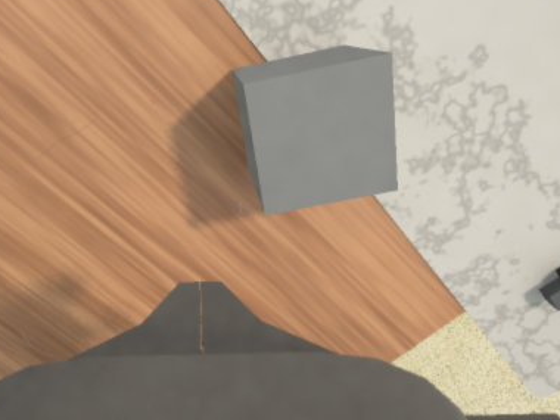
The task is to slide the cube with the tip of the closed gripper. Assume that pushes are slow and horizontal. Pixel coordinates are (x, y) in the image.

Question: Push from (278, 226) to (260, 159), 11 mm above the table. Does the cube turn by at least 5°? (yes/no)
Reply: yes
